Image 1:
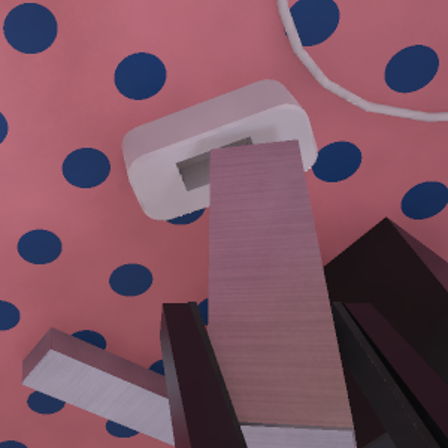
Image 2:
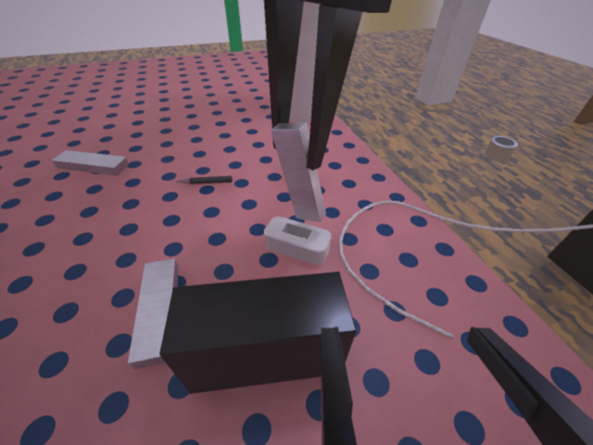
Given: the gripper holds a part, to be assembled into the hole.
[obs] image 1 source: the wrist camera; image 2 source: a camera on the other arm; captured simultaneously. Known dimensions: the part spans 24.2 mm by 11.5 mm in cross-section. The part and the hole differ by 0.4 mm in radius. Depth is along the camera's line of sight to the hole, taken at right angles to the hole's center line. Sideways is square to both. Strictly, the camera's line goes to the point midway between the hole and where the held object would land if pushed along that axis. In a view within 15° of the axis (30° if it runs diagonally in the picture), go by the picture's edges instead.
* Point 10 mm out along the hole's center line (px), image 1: (226, 182)
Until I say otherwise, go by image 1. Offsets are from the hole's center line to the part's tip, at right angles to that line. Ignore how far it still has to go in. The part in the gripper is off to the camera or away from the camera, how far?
To the camera, 7 mm.
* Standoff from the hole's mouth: 14 mm
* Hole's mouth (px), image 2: (297, 230)
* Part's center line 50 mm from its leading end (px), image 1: (268, 296)
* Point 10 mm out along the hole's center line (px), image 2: (297, 223)
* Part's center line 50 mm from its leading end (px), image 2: (298, 166)
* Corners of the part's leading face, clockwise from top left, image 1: (211, 149), (296, 139), (301, 169), (218, 177)
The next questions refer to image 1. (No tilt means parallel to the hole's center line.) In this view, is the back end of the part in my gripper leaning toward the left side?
Yes
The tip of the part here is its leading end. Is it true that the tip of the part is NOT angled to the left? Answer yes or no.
yes
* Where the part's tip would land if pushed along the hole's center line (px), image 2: (310, 228)
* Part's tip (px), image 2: (311, 216)
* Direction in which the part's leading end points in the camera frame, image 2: [0.22, 0.76, 0.61]
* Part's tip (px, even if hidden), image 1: (256, 159)
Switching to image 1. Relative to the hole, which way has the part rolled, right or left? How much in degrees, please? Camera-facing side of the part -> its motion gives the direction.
Right, 6°
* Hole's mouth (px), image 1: (218, 164)
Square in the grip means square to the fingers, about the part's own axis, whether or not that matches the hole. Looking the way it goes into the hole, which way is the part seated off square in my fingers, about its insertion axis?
Counterclockwise
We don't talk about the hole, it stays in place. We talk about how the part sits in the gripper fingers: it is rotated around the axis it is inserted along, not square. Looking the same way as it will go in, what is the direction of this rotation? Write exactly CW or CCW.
CCW
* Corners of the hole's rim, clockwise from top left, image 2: (287, 222), (312, 230), (307, 239), (281, 231)
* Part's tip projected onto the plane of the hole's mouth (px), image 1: (241, 134)
